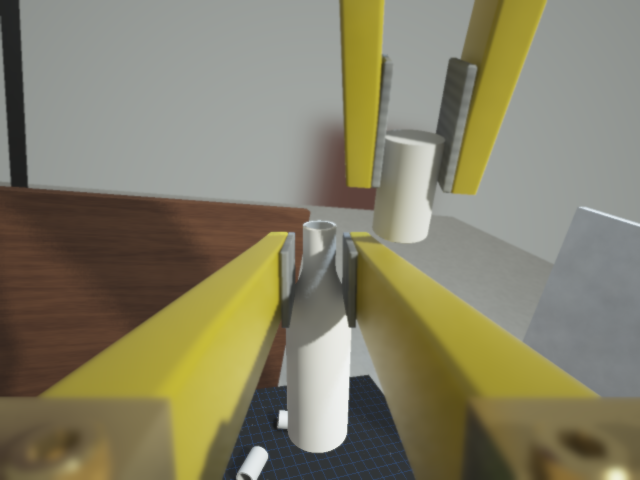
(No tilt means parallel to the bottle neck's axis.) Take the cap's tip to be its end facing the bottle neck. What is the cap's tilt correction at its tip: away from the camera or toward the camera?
The tip needs 10° toward the camera.
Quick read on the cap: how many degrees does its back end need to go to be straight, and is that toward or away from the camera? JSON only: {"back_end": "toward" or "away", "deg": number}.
{"back_end": "away", "deg": 10}
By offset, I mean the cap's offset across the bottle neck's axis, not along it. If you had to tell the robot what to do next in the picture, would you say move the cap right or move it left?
I'd say move it left.
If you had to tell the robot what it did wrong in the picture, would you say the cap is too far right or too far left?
I'd say it's too far right.
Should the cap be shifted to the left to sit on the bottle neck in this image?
Yes
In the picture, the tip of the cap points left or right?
left
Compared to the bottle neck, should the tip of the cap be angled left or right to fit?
Right.
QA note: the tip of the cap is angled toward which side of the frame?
Left
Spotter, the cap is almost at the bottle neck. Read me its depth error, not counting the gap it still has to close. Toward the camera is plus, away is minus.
+9.2 mm
